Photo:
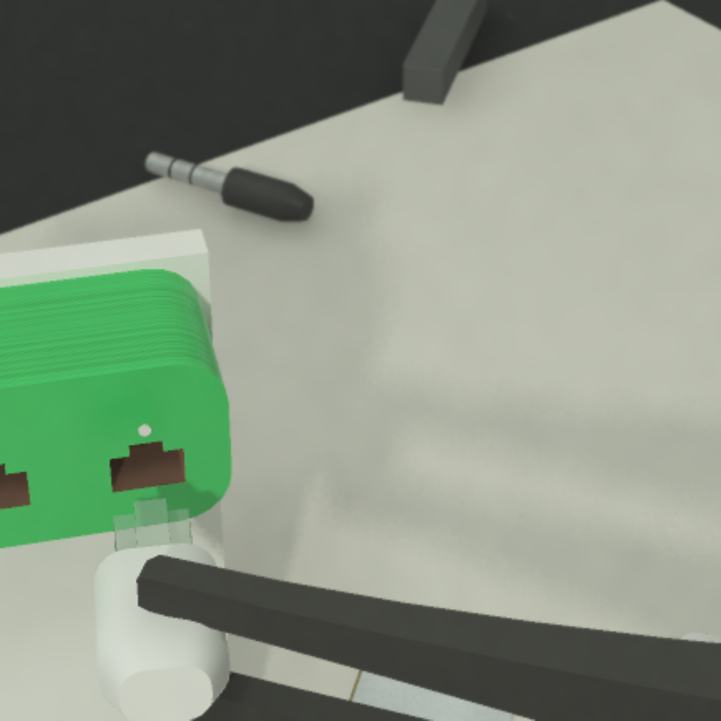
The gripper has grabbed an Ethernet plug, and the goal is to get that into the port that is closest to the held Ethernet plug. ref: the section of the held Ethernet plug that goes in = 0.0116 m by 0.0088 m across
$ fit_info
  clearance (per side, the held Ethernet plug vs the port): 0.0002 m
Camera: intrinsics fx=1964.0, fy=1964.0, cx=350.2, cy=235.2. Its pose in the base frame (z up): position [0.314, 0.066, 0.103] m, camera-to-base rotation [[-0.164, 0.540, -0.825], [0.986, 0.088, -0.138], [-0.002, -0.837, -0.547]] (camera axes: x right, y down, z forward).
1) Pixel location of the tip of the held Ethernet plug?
[152, 530]
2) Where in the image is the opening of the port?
[147, 470]
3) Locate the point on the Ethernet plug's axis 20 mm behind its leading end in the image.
[158, 598]
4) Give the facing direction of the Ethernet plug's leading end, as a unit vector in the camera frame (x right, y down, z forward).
[-0.13, -0.36, 0.92]
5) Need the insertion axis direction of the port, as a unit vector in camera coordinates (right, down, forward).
[-0.22, -0.53, 0.82]
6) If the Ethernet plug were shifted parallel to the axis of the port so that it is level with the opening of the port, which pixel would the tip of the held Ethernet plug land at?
[140, 471]
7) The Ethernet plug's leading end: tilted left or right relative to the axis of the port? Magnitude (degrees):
3.7° right
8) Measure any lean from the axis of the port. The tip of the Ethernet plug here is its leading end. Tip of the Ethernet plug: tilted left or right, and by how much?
Right by 3.7°
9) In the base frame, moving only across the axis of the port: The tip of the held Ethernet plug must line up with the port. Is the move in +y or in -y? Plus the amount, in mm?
1 mm +y
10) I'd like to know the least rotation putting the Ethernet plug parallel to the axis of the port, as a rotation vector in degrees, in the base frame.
[-4, 11, 5]
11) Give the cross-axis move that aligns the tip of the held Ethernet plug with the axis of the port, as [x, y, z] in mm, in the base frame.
[-0.5, 1.2, 0.0]
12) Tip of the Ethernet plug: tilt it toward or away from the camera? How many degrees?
Toward, 12.0°
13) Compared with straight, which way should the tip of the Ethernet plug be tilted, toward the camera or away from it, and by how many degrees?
Toward the camera, 12.0°
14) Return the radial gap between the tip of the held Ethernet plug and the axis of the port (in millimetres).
1
